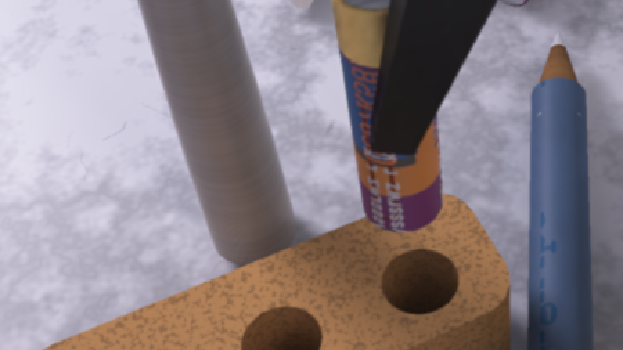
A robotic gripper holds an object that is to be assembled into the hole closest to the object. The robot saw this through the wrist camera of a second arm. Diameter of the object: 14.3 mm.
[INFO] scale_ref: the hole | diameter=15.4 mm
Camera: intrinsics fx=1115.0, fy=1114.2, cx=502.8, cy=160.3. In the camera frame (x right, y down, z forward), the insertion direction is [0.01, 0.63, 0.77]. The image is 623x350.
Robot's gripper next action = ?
Tilt the object's top 2.8° towards the camera, pivoting on its bottom. Shift the object 1.4 mm right and 1.2 mm away from the camera. Then push it straight in.
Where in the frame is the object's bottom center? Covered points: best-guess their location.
x=403, y=202
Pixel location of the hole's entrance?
x=420, y=281
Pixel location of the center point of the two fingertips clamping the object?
x=388, y=98
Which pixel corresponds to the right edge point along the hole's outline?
x=458, y=276
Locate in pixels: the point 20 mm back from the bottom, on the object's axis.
x=394, y=124
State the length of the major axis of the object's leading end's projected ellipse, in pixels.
80
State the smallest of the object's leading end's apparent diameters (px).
61
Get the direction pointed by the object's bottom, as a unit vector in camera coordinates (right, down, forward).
[0.01, 0.67, 0.74]
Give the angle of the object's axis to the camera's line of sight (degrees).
40.4
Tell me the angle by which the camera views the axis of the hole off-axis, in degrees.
33.5
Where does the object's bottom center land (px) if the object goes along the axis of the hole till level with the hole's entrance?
x=413, y=286
